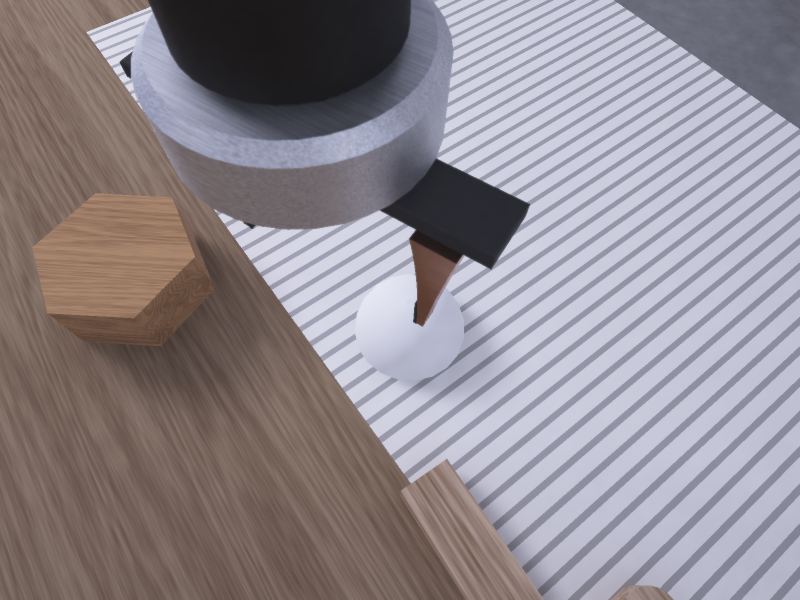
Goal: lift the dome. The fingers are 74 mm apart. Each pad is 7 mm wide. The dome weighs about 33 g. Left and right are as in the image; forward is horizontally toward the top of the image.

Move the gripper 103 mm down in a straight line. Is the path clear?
No.
